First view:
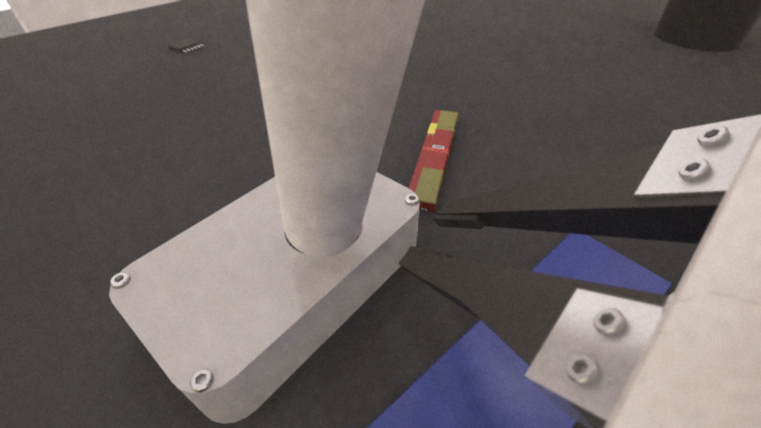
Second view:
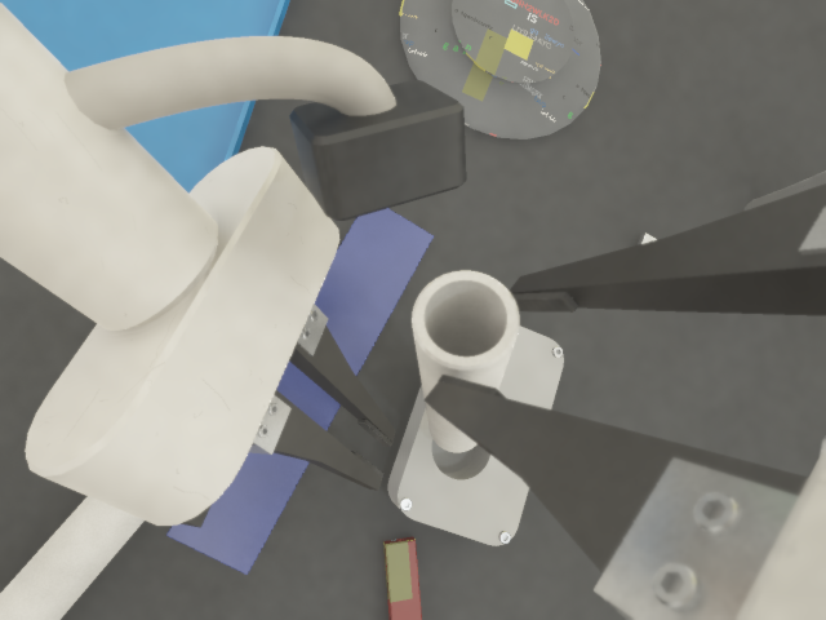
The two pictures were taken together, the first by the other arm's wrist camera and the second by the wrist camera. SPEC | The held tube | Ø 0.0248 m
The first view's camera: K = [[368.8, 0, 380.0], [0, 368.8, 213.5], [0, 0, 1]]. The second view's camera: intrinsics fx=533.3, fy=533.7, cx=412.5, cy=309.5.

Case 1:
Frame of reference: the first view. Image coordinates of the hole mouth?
(323, 225)

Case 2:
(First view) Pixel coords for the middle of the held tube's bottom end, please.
(322, 221)

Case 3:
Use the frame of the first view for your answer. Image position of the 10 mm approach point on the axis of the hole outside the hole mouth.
(320, 206)

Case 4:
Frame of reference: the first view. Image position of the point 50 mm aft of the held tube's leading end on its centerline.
(328, 116)

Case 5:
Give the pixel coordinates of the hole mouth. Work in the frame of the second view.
(461, 447)

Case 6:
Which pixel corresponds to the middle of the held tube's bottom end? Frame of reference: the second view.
(456, 424)

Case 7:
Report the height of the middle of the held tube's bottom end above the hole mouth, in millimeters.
16 mm

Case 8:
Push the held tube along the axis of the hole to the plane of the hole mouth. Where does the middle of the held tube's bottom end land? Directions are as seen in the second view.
(446, 422)

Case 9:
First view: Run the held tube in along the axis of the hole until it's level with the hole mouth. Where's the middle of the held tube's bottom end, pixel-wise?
(328, 253)

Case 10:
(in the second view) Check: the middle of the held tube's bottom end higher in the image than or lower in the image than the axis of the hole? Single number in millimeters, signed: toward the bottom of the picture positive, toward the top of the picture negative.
-10

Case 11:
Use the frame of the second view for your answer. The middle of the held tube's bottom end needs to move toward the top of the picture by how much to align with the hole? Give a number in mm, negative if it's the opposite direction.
-10

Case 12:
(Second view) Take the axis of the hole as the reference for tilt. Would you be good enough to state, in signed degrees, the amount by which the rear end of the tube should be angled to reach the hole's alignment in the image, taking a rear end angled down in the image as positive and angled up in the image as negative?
+10°

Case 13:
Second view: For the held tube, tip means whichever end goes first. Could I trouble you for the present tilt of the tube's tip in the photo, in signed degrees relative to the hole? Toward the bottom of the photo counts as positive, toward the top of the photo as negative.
+10°

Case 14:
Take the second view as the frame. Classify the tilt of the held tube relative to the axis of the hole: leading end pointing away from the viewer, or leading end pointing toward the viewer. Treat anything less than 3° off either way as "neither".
away

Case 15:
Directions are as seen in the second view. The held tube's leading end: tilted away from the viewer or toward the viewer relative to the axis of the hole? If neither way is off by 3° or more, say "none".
away

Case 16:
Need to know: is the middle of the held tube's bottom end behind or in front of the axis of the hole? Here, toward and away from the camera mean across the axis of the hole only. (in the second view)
in front
